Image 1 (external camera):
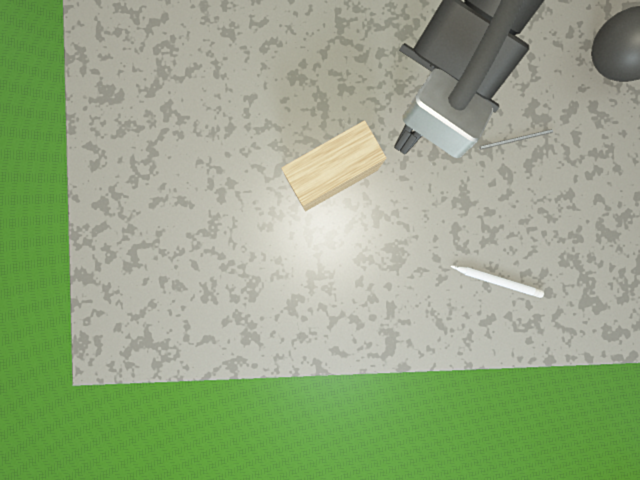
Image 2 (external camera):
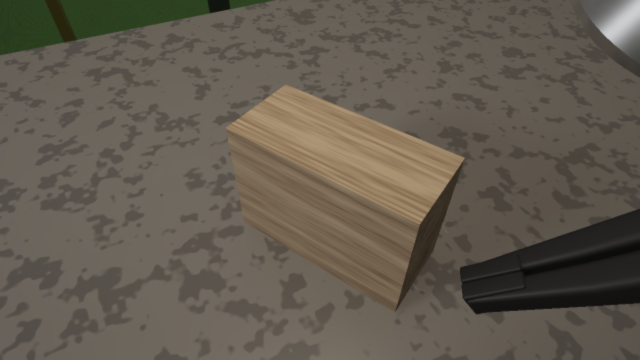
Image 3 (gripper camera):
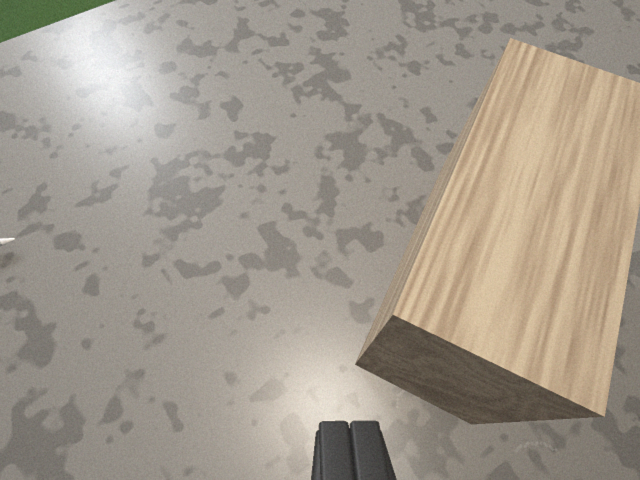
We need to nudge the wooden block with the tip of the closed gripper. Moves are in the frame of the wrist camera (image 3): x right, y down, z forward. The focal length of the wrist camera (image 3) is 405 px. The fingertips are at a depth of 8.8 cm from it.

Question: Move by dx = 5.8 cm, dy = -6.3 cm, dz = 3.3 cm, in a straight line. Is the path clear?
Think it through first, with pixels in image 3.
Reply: Path of the gripper's tip: (347, 437) to (533, 173)
Height above the table: 3.5 cm to 3.5 cm
After 1.6 cm, a finger hits the wooden block at (418, 359).
Answer: No.

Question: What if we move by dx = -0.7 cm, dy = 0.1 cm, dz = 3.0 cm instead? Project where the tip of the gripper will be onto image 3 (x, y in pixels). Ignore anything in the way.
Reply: (318, 389)
